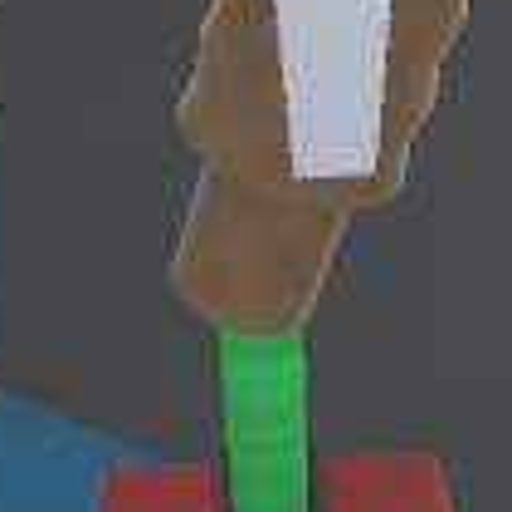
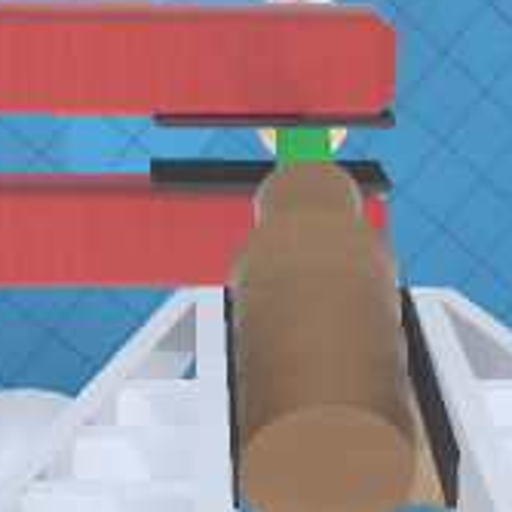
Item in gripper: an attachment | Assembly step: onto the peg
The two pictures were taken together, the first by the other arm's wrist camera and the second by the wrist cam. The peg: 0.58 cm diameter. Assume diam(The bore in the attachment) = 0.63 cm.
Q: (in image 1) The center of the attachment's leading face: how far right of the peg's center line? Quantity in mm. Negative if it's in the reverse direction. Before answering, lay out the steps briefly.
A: Leading end at x=240, y=293, peg at x=261, y=335
Gap along the axis ≈ 3.6 mm
Pushed straight on, it lands at x=243, y=335
Its miss has a component of 18.3 px left
Scale that way ≈ 14.33 px/mm
Offset = 18.3 / 14.33 = 1.3 mm
Final answer: -1.3
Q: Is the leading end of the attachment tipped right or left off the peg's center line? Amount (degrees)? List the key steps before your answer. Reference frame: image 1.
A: Leading end at x=240, y=293
10 mm back along its center line: x=282, y=168
If it were straight, that would be at x=232, y=167
The difference has a component of 50.0 px right
At about 15.56 px/mm, that's 50.0 / 15.56 = 3.2 mm
Its tail end leans asin(3.2 / 10) = 19° that way, so its leading end points left
Final answer: 19° left
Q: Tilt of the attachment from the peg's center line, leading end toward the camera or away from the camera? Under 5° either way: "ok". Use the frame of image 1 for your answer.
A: ok
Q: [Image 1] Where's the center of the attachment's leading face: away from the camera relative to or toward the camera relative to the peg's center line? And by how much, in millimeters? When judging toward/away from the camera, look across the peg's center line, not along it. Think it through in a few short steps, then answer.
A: Image 1: leading end at x=240, y=293, peg at x=261, y=335
Image 2: leading end at x=307, y=201, peg at x=305, y=204
Let g be the gap along the axis, d the offset away from image 1's camera, and s the offset to the right in image 1
s ≈ -1.3 mm
In image 1 it looks 2.9 mm out along the axis: 0.78 g + 0.63 d + 0.01 s = 2.9
In image 2 it looks 0.2 mm across the axis (right is positive): 1.0 d - 0.05 s = 0.2
Solving: g = 3.6 mm, d = 0.1 mm
Final answer: 0.1 mm away
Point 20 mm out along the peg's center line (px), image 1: x=247, y=78
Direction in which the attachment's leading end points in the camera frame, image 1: [-0.27, 0.87, 0.42]
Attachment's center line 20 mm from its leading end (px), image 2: x=317, y=333
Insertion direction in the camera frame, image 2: [0.04, -0.32, 0.95]
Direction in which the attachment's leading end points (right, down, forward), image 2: [0.00, -0.61, 0.80]
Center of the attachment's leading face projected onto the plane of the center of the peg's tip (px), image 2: x=307, y=191
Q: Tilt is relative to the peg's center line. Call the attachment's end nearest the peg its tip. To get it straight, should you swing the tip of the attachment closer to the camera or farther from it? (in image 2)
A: farther
